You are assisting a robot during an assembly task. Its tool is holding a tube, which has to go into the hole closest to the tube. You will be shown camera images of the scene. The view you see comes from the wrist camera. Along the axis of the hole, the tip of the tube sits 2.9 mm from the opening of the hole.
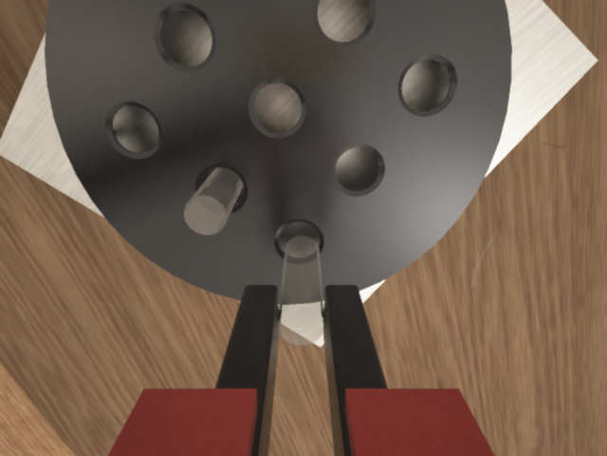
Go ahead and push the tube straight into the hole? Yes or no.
No. Shift the tube 1.3 mm left and 2.0 mm to the near side. Then push it straight in.
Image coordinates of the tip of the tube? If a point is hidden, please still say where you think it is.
[302, 249]
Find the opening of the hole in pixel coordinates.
[299, 242]
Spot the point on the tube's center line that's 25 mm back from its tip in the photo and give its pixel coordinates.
[301, 281]
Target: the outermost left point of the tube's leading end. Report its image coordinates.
[286, 249]
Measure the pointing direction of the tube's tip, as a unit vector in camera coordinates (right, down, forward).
[0.01, -0.40, 0.92]
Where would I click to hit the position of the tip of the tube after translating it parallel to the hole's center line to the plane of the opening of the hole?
[302, 246]
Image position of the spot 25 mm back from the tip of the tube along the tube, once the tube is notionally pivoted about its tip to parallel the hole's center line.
[302, 281]
